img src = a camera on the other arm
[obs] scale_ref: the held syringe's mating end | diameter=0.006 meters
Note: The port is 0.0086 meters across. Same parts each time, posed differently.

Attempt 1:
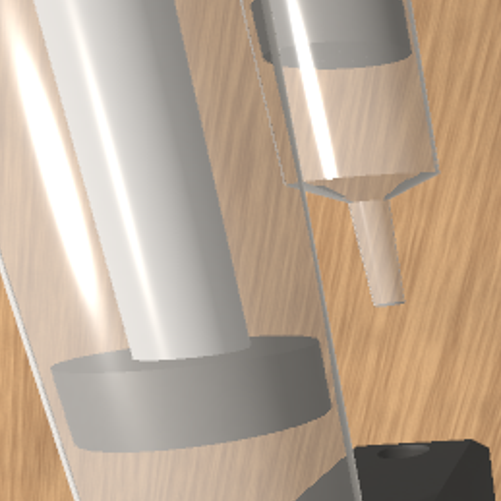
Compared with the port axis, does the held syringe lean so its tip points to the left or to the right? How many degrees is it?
Right, 3°
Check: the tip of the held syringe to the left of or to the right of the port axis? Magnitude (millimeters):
Right, 1.4 mm
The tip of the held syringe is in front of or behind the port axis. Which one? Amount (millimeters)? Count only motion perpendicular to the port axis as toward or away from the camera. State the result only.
Behind, 0.2 mm
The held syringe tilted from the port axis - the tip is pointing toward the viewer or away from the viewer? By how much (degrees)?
Away, 2°
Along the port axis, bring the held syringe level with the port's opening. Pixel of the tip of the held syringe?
(412, 449)

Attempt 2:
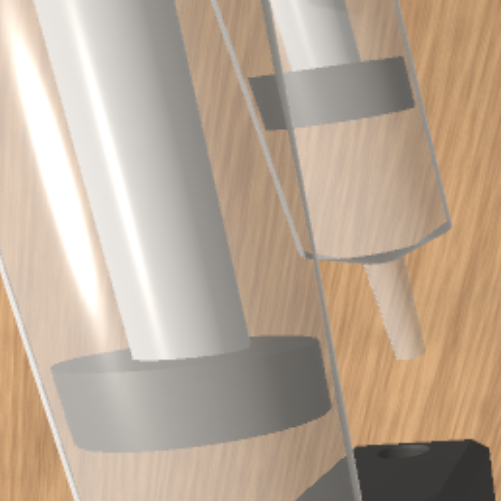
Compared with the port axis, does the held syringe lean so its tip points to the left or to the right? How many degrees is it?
Right, 8°
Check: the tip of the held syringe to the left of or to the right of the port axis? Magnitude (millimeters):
Right, 3.5 mm
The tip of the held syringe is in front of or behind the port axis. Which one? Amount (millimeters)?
In front, 1.5 mm
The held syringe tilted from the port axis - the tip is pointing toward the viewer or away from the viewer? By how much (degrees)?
Away, 11°
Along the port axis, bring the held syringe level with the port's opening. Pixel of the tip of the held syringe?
(425, 450)

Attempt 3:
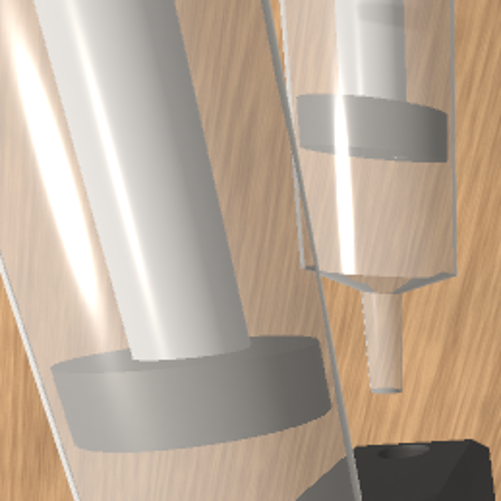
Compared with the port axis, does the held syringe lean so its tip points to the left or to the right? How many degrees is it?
Left, 7°
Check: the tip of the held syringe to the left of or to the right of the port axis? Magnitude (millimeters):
Left, 1.1 mm
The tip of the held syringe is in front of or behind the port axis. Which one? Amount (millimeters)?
In front, 3.9 mm
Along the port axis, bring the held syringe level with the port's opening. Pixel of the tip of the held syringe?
(397, 458)

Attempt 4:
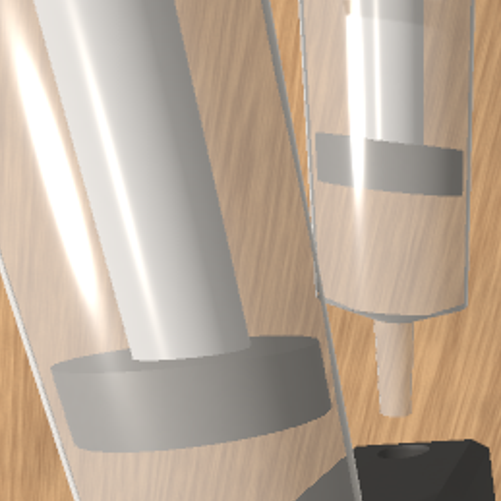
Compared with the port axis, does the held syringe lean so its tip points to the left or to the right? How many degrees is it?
Left, 8°
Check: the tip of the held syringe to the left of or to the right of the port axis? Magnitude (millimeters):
Left, 0.3 mm
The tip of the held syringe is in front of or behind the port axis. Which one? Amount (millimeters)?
In front, 1.3 mm
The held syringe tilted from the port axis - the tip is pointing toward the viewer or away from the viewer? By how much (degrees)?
Away, 7°
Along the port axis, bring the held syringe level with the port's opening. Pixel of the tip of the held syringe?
(402, 453)

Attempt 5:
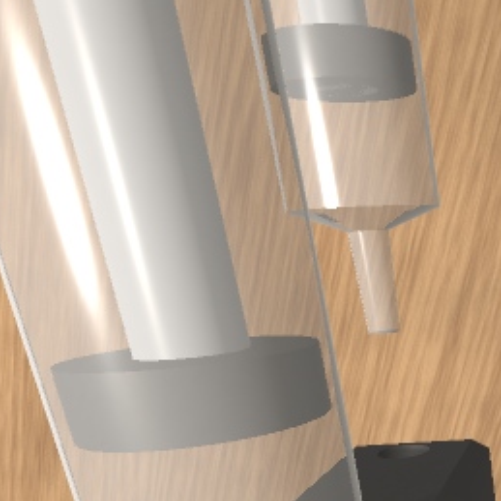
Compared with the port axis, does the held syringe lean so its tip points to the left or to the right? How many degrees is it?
0°
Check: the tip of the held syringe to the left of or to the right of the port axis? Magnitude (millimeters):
0.0 mm
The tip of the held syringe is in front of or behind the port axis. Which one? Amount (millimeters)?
0.0 mm
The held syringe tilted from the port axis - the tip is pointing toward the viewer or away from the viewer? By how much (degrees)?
0°
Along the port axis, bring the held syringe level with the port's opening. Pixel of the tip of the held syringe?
(403, 451)

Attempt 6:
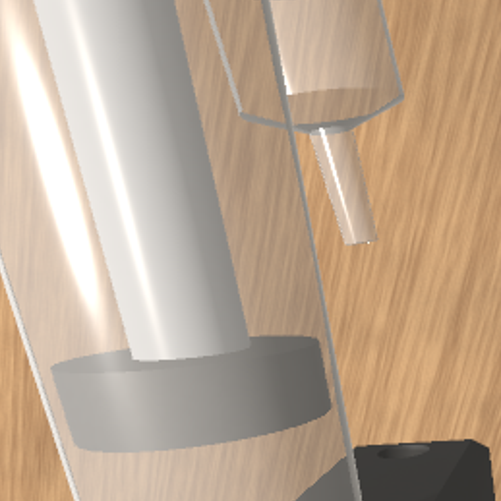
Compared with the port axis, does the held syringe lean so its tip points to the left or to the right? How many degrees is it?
Right, 6°
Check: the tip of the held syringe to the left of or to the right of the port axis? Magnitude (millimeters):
Left, 1.2 mm
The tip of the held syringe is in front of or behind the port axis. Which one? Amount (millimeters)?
In front, 3.5 mm
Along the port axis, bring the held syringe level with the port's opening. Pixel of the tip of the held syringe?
(397, 457)
